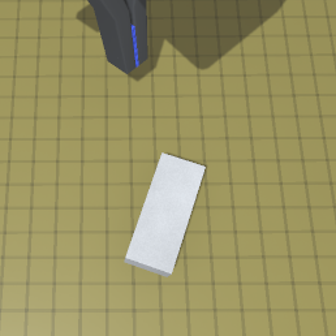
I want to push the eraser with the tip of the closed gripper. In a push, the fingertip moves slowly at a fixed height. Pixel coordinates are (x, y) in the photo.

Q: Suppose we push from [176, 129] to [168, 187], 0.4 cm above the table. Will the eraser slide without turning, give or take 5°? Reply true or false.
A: true

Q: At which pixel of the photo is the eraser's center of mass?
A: [164, 214]

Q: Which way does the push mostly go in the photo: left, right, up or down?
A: down
